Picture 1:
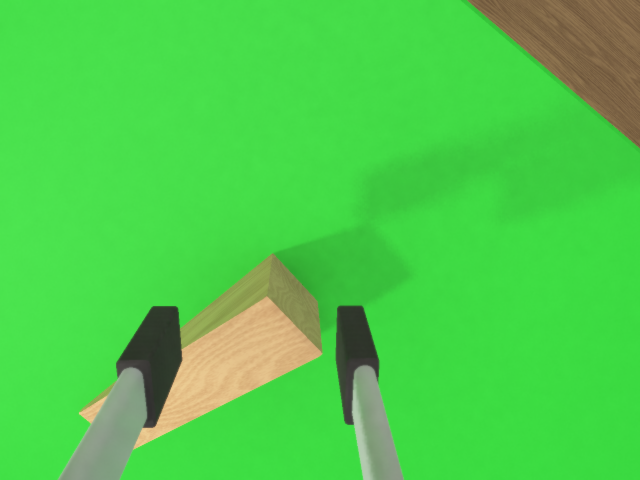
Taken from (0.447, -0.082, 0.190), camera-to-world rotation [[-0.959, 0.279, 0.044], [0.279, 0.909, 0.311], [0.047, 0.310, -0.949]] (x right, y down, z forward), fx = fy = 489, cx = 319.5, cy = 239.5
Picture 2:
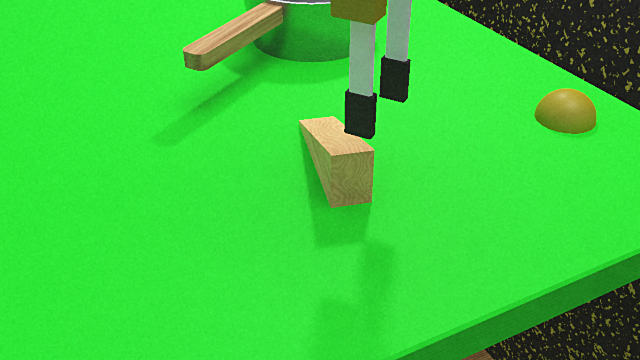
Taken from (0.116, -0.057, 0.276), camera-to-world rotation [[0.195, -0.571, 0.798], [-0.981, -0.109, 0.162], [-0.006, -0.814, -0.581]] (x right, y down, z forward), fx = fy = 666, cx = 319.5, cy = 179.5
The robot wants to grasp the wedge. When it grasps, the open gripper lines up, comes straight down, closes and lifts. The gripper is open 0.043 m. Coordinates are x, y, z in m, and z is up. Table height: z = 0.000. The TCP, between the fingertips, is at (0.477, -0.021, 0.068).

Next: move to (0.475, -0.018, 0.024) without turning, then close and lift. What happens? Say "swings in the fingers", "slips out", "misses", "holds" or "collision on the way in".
slips out

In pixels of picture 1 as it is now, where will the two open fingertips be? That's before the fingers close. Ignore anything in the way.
(216, 278) and (334, 278)
